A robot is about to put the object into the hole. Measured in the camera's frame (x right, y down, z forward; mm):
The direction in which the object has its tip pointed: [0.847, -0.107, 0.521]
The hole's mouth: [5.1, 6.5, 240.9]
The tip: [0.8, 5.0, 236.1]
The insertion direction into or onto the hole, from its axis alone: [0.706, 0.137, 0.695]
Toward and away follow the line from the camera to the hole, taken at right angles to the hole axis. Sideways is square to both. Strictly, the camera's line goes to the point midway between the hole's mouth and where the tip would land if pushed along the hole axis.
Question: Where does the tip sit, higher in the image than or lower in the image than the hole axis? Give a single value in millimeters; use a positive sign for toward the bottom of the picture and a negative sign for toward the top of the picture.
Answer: -0.6
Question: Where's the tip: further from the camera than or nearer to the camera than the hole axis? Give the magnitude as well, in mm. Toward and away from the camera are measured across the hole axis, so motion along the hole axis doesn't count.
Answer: nearer, 0.4 mm
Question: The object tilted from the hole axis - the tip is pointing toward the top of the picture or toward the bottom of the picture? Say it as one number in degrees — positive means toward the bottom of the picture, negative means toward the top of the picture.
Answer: -15
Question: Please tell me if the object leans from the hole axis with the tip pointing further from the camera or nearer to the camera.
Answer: nearer
